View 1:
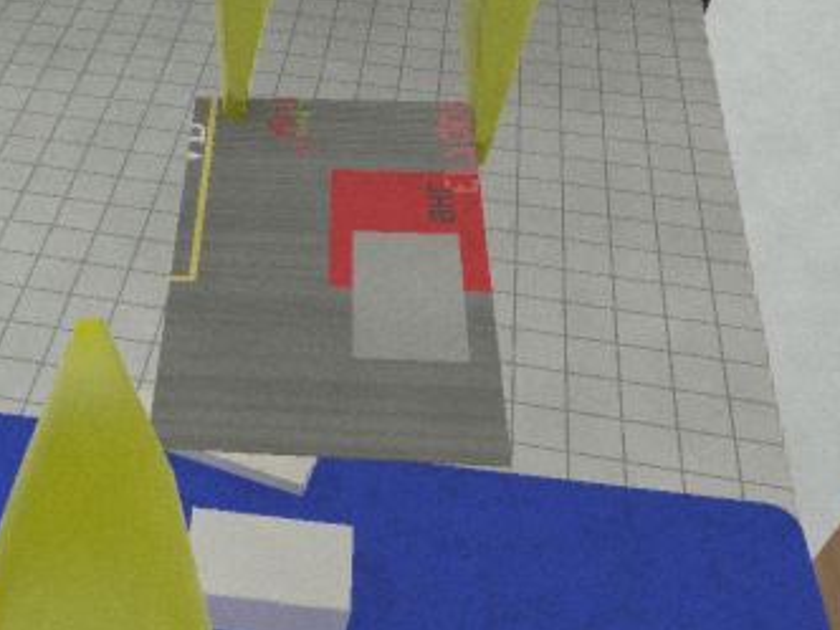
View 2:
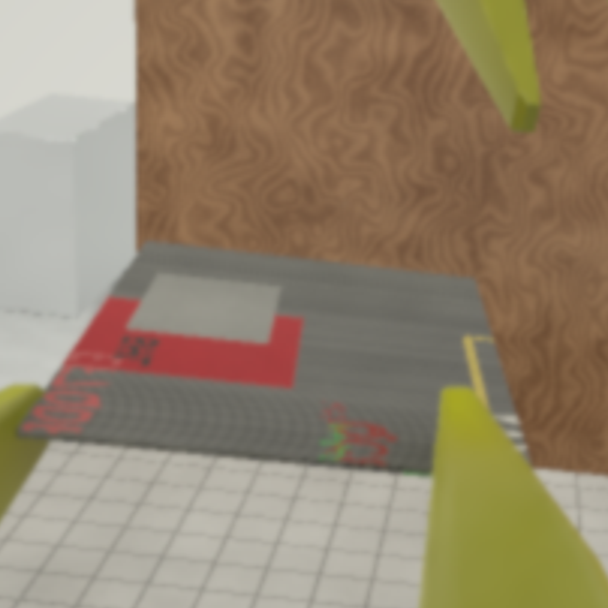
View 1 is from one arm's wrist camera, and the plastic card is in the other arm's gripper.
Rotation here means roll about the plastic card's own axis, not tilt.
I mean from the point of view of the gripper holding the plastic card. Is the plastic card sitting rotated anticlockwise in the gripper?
no
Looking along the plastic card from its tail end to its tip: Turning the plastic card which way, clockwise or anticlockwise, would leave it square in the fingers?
anticlockwise
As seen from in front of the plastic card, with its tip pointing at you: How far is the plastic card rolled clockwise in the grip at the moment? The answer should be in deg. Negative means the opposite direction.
-7
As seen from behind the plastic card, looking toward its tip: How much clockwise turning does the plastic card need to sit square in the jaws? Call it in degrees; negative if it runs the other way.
-7
